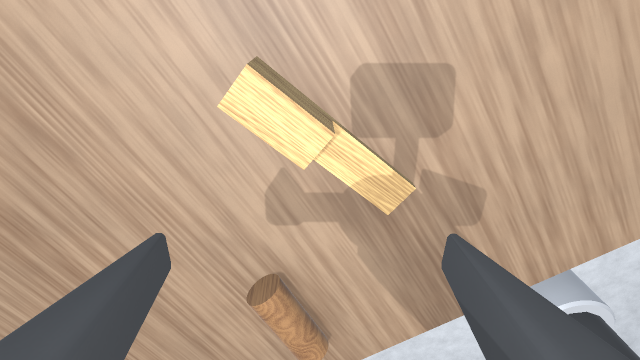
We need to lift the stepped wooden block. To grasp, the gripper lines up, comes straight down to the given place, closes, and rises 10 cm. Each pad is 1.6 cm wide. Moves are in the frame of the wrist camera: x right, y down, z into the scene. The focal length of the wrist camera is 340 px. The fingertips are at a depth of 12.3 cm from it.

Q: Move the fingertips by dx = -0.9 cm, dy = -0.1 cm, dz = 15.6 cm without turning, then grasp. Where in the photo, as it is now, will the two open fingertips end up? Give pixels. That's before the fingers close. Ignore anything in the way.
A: (243, 209) and (364, 210)

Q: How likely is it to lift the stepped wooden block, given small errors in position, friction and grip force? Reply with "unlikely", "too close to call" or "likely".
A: unlikely
